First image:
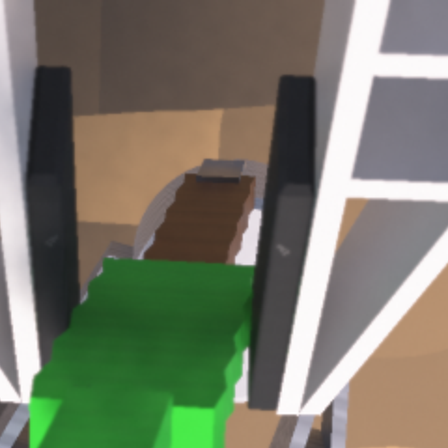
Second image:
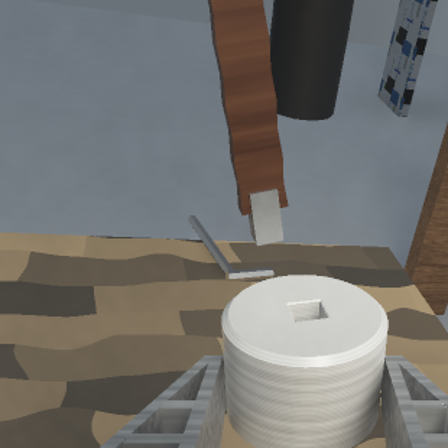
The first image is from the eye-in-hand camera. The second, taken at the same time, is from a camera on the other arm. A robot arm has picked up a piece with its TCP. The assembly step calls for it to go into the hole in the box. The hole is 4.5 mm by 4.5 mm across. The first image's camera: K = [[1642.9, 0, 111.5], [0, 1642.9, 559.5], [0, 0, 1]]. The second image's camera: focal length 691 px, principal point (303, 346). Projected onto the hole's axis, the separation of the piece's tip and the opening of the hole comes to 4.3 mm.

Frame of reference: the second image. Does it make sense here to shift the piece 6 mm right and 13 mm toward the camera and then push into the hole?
No. Swing the piece's tail end 7° right, pivoting on its leading end. Then make that move, and slide it straight in.
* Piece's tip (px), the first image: (224, 179)
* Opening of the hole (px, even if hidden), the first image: (240, 302)
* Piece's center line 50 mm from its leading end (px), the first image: (160, 334)
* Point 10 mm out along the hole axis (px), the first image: (243, 335)
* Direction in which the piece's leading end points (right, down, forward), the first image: [0.15, -0.42, 0.89]
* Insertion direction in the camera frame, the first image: [0.04, -0.46, 0.88]
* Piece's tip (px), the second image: (267, 238)
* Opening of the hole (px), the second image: (308, 310)
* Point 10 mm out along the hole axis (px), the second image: (310, 242)
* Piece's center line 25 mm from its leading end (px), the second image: (242, 55)
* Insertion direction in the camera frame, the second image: [-0.02, 0.82, 0.57]
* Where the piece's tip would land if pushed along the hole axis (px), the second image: (267, 264)
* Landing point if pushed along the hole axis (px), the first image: (223, 168)

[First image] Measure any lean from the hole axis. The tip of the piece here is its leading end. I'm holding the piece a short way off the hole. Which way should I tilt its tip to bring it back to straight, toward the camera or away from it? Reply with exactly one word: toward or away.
toward
